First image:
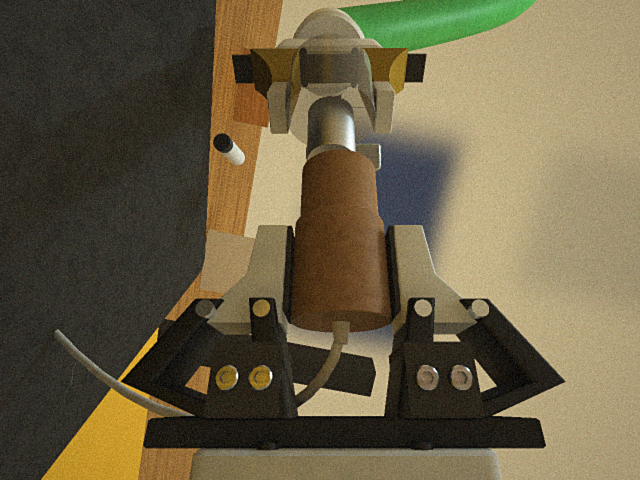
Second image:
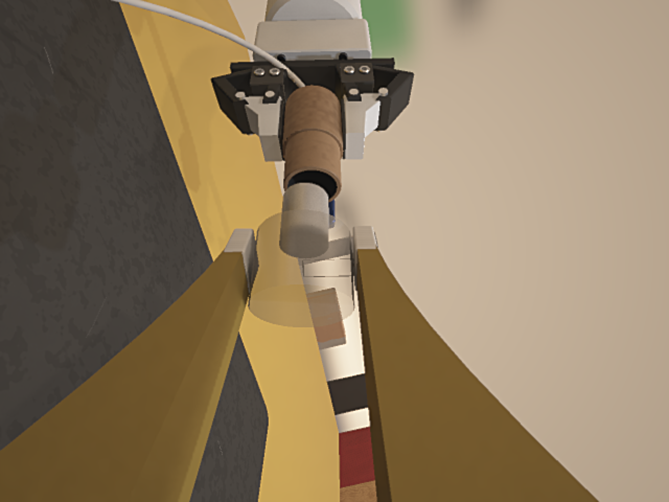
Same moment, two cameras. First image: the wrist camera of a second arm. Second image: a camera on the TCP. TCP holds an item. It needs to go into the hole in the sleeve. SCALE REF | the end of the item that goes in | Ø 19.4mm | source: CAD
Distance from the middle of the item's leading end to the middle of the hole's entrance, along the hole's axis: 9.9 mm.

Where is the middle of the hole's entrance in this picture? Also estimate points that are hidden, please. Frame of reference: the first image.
[338, 173]
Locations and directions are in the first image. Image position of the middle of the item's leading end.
[331, 160]
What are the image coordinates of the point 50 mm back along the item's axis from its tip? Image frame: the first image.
[330, 74]
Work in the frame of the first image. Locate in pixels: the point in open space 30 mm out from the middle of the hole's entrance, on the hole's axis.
[337, 113]
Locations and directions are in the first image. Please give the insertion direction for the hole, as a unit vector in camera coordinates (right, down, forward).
[0.00, 0.89, -0.45]
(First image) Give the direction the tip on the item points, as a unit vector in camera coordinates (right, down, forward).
[0.01, 0.89, -0.46]
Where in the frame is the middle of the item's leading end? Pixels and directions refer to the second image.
[305, 197]
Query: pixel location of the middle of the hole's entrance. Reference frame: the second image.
[312, 187]
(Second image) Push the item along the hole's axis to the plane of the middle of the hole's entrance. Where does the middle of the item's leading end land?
[306, 180]
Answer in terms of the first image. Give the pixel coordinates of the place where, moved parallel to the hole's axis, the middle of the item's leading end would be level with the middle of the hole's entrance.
[331, 181]
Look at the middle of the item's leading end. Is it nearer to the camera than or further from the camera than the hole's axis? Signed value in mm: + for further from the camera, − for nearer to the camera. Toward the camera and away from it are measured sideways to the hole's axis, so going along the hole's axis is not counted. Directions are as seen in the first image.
4.9
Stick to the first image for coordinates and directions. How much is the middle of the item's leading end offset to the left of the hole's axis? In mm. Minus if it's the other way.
2.6
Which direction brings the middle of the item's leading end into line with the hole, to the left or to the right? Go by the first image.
Right
